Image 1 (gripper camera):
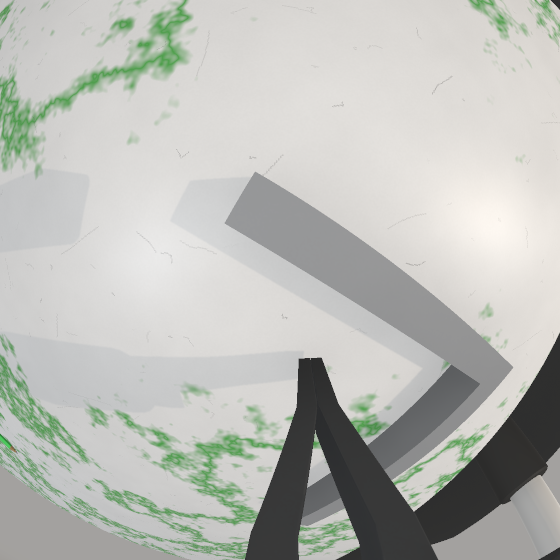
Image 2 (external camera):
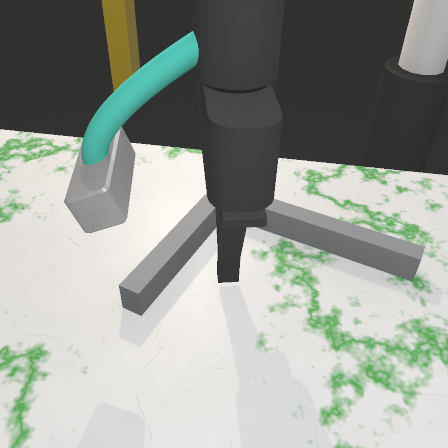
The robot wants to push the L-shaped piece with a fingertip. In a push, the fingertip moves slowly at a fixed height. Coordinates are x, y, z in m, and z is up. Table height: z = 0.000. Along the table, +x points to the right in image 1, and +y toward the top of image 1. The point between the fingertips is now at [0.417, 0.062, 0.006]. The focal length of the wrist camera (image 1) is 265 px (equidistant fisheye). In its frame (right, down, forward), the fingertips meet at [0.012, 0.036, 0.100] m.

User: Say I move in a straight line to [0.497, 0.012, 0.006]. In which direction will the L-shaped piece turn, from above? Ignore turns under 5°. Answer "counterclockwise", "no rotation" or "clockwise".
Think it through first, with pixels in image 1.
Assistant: The push goes from [309, 372] to [441, 426].
In image 1, it goes mostly right.
The center of mass is at [390, 414]. Projected to the push's height, it's at [387, 407].
The push's line passes through the center of mass.
Pushing right, through the center of mass, slides it with almost no turn.
Answer: no rotation
